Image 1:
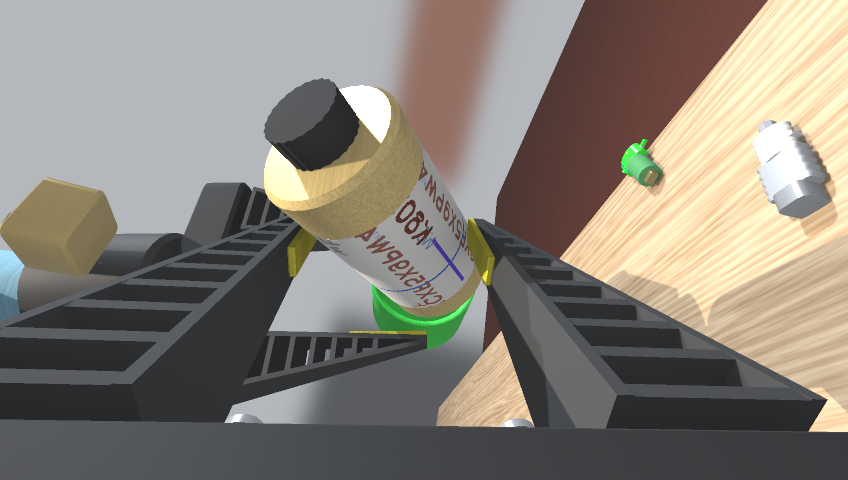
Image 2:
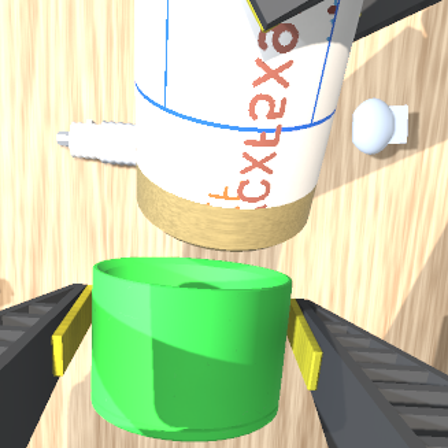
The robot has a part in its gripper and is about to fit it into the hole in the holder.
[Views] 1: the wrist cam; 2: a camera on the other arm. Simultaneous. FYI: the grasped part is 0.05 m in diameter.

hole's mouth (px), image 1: (424, 275)
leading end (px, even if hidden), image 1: (436, 270)
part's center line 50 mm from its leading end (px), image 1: (390, 216)
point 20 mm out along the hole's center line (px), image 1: (428, 256)
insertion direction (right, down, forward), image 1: [-0.09, 0.54, 0.84]
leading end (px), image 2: (223, 205)
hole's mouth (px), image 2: (194, 270)
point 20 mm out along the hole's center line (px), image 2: (198, 200)
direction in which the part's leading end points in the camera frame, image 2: [-0.11, 0.71, 0.70]
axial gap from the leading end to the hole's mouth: 19.0 mm
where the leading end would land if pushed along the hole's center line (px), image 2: (218, 270)
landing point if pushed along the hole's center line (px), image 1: (432, 287)
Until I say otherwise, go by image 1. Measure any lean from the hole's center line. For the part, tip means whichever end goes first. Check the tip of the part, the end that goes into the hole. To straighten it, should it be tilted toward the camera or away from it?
Toward the camera
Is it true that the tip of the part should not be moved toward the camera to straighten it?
No
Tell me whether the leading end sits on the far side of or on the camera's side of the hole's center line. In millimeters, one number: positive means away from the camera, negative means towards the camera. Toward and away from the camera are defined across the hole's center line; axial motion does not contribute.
-6.3
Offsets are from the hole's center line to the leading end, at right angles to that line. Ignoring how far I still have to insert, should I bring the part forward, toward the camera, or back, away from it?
I should bring it back.
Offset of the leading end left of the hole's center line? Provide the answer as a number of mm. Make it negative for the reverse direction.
-5.6
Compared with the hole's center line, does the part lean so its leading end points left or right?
right
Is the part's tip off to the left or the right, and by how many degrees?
The right, 28°
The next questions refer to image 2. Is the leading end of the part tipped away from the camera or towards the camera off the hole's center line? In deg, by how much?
away, 29°
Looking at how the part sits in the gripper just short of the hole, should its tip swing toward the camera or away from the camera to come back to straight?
Its tip should swing 29° toward the camera.
